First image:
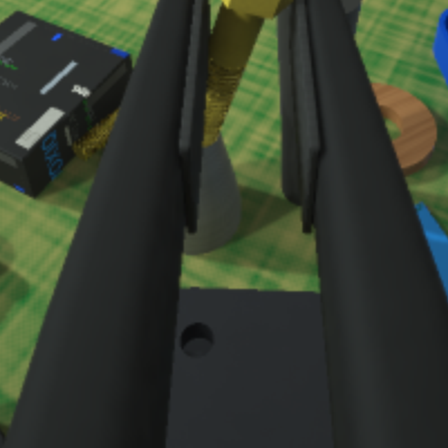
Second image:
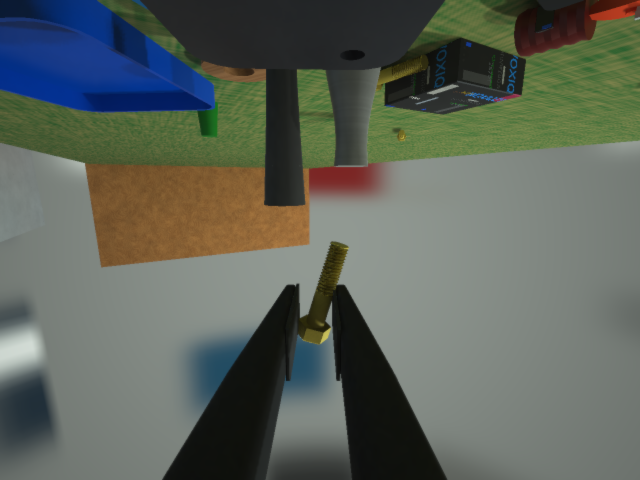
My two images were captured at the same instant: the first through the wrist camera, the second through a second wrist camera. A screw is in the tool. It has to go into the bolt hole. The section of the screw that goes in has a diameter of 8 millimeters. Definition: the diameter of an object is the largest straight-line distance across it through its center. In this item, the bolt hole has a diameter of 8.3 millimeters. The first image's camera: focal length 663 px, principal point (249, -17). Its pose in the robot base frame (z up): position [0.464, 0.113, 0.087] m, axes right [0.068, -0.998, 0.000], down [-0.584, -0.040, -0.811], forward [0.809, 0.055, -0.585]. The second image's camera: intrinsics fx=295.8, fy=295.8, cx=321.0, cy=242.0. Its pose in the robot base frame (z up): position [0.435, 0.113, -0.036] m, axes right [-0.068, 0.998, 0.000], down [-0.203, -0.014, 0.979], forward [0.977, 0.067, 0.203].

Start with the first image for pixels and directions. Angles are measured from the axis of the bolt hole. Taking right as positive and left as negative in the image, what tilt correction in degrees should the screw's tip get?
16°
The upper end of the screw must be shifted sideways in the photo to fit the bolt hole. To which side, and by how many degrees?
Left, 16°
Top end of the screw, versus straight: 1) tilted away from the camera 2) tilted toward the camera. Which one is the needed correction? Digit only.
1
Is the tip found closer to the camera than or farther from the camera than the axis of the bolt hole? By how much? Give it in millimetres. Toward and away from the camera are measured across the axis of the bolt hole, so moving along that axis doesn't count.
Farther, 7.2 mm
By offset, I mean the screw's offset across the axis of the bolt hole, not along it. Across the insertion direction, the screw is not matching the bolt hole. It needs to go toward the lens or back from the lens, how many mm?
Toward the lens, 7.2 mm.
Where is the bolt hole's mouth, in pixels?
(197, 339)
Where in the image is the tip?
(198, 131)
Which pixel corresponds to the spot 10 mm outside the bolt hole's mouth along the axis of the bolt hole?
(195, 318)
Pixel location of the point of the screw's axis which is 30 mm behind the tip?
(241, 15)
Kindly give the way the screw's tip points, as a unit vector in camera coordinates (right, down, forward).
[-0.29, 0.77, 0.56]
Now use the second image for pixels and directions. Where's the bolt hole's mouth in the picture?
(352, 55)
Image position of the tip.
(339, 244)
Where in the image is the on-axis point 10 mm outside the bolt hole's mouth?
(351, 88)
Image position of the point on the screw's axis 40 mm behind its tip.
(311, 332)
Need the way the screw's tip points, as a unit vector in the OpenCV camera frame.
[0.29, -0.94, -0.19]
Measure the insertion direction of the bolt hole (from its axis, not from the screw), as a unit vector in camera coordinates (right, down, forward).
[0.00, -0.98, -0.20]
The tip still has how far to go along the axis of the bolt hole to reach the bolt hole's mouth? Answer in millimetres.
65.2 mm
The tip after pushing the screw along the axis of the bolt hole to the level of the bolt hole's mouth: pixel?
(342, 64)
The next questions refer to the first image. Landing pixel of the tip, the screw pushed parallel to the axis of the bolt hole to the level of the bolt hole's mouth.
(210, 308)
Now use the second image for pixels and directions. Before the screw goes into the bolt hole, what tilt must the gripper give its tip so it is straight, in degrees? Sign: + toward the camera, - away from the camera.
+2°
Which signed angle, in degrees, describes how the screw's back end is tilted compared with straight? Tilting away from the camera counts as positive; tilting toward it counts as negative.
-2°
